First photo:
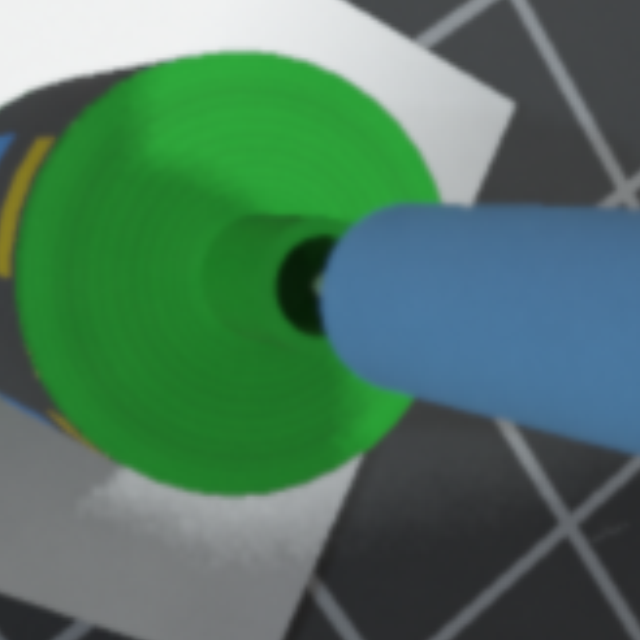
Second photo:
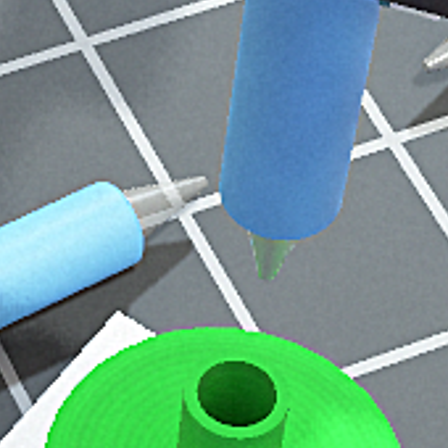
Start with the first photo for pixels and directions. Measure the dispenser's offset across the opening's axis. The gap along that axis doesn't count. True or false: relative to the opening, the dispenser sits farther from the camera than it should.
False
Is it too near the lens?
Yes
